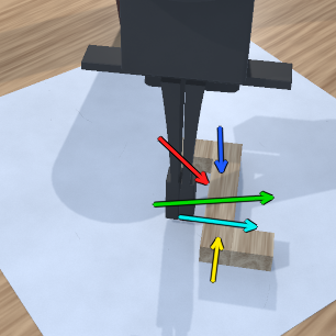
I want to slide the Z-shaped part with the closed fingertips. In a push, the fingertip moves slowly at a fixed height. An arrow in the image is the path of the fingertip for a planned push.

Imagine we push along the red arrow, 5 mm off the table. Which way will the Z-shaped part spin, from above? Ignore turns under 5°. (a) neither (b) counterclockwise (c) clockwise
c
